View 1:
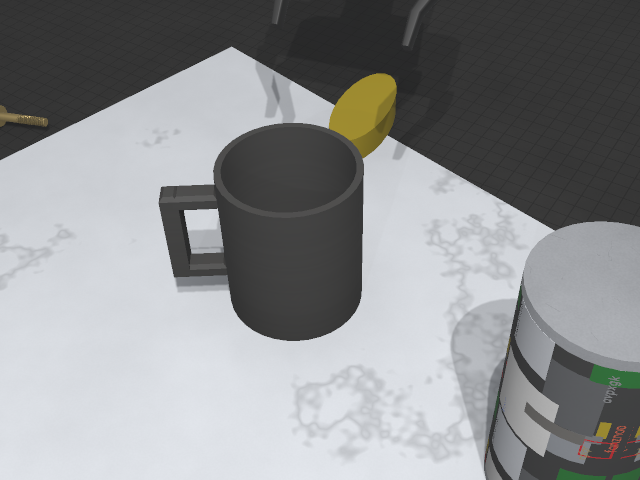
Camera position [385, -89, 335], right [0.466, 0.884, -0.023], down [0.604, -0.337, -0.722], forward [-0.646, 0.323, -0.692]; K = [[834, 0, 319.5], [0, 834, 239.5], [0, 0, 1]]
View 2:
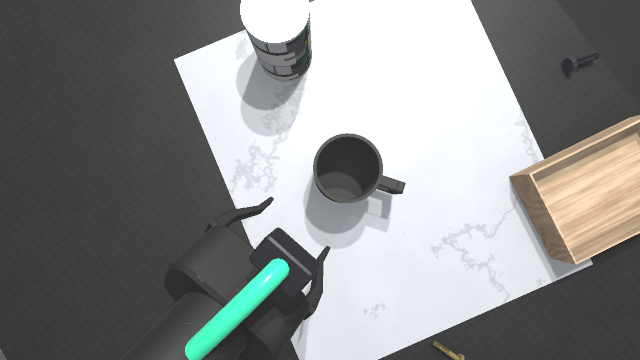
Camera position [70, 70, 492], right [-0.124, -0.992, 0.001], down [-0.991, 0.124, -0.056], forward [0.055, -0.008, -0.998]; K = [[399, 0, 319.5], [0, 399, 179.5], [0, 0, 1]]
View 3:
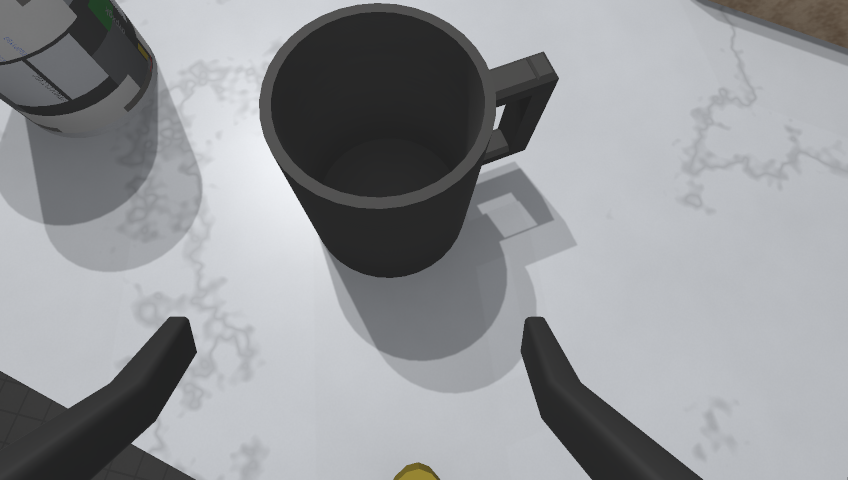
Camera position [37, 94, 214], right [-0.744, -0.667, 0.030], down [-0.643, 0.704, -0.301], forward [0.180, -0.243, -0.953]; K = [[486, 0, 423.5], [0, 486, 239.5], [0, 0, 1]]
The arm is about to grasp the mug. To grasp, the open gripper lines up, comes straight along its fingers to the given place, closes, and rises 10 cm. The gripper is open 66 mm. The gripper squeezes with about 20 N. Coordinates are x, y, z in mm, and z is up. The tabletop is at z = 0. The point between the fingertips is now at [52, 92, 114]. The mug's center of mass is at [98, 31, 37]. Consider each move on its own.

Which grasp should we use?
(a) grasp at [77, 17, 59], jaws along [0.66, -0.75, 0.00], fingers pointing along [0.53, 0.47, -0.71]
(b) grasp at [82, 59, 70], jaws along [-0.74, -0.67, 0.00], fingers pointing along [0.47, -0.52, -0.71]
(a)

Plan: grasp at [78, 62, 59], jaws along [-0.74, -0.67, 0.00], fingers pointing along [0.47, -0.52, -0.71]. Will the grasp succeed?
No.

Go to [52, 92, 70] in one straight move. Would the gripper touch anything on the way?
No

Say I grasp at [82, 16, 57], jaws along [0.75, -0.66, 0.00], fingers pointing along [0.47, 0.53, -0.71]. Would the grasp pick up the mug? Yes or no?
Yes

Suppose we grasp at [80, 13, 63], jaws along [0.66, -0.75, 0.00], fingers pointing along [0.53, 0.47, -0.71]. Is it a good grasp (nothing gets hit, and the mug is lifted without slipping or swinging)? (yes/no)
yes

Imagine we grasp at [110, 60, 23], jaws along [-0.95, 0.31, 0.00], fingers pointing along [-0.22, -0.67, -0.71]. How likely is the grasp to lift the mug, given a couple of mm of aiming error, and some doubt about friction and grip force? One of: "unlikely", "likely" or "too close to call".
too close to call

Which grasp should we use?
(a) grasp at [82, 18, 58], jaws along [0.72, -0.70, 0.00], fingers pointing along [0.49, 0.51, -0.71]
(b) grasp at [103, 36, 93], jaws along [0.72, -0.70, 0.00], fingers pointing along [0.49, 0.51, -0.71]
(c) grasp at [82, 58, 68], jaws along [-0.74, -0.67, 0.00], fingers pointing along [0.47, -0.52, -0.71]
(a)

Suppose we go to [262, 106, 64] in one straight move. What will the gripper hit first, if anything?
The can
